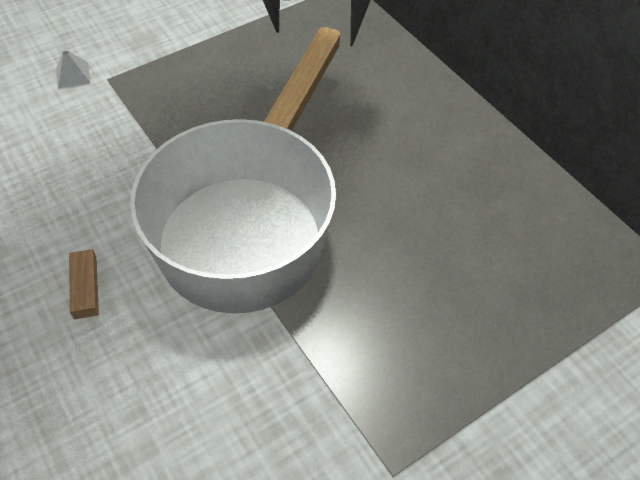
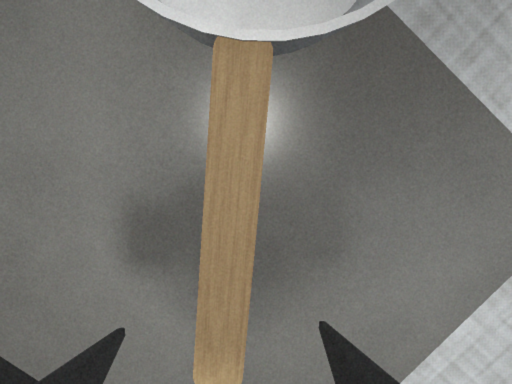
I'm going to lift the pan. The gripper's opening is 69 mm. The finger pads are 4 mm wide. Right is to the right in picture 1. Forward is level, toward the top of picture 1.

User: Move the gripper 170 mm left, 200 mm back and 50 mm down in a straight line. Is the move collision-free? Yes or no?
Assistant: No
